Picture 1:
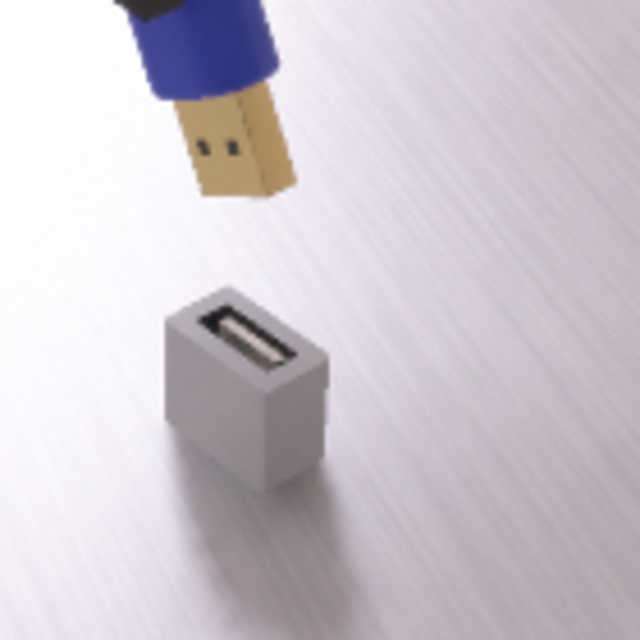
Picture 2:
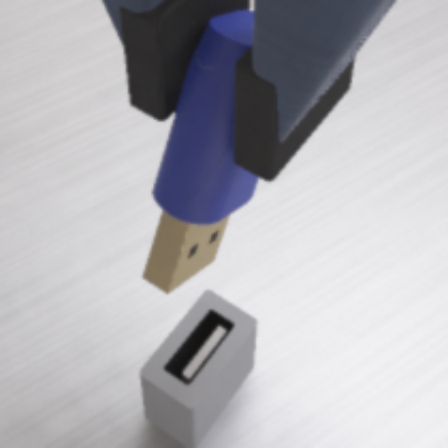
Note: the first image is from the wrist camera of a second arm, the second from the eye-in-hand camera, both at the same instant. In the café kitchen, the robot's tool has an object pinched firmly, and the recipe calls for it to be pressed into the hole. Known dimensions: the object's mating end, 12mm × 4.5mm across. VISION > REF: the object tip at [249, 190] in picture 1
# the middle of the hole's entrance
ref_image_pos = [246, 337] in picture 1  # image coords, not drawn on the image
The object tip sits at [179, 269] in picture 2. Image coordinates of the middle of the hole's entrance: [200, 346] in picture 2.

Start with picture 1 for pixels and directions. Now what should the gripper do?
Tilt the object's back end 18° right and 21° to the near side, pivoting on its tip. Move the object 3 mm to the far side. Then push it straight in.

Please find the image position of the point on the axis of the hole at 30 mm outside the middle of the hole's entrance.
[254, 115]

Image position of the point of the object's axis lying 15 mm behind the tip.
[208, 57]

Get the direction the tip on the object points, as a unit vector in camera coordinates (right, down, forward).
[0.30, 0.90, 0.32]

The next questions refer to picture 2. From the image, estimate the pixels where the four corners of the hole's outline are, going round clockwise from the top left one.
[210, 307], [236, 324], [188, 386], [161, 368]

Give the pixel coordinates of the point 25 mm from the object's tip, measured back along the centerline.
[230, 110]

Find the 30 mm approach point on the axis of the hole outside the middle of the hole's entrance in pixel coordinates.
[198, 235]

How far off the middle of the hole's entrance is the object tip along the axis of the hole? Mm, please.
22 mm

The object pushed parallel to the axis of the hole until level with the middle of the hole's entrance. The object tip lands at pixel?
[182, 348]

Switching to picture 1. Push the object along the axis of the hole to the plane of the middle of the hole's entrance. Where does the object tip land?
[244, 352]

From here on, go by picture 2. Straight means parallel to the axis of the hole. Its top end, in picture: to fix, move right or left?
left

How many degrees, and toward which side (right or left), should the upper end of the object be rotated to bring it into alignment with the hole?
17° to the left

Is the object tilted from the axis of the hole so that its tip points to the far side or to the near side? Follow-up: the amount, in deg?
near side, 22°
